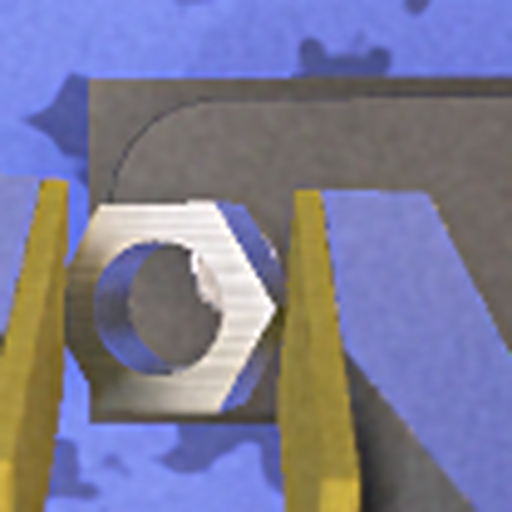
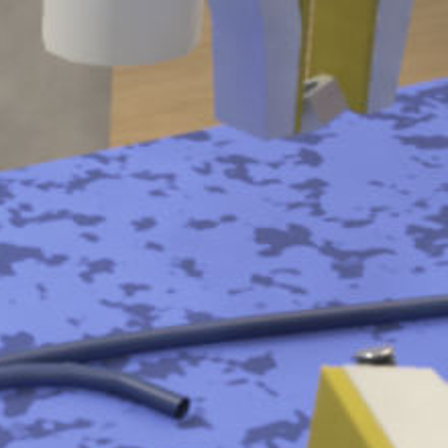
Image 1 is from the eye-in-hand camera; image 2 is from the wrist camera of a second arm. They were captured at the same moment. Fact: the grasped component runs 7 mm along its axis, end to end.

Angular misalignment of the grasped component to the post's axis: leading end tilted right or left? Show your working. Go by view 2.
Leading end at (312, 123)
10 mm back along its center line: (290, 77)
If it were straight, that would be at (302, 72)
The difference has a component of 13.2 px left
At about 5.59 px/mm, that's 13.2 / 5.59 = 2.4 mm
Its tail end leans asin(2.4 / 10) = 14° that way, so its leading end points right
=> Right

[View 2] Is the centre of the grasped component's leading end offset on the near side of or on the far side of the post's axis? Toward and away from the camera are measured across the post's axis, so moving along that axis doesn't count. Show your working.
Leading end at (312, 123), post at (373, 350)
Gap along the axis ≈ 46.5 mm
Pushed straight on, it lands at (355, 356)
Its miss has a component of 2.8 px to the near side
Scale that way ≈ 1.02 px/mm
Offset = 2.8 / 1.02 = 2.7 mm
=> Near side

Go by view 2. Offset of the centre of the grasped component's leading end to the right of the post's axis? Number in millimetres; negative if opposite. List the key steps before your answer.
Leading end at (312, 123), post at (373, 350)
Gap along the axis ≈ 46.5 mm
Pushed straight on, it lands at (355, 356)
Its miss has a component of 19.3 px left
Scale that way ≈ 5.41 px/mm
Offset = 19.3 / 5.41 = 3.6 mm
=> -3.6

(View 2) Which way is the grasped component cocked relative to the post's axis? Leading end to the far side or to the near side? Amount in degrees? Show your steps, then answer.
If it were straight, the grasped component would be seen about 87° from end-on
It's seen about 76° from end-on
Its tail end leans 87 - 76 = 11° to the near side, so its leading end points to the far side
=> Far side, 11 deg

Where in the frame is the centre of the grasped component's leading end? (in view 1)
(190, 303)

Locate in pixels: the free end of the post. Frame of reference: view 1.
(237, 271)

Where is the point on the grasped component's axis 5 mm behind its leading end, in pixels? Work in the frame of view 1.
(166, 306)

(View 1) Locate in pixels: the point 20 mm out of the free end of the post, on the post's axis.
(245, 284)

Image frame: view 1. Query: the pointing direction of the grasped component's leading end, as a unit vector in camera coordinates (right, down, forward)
[0.36, -0.02, 0.93]

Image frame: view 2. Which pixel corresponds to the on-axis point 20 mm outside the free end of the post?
(355, 252)

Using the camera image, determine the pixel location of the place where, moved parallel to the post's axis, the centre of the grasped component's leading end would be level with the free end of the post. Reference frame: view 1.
(187, 267)
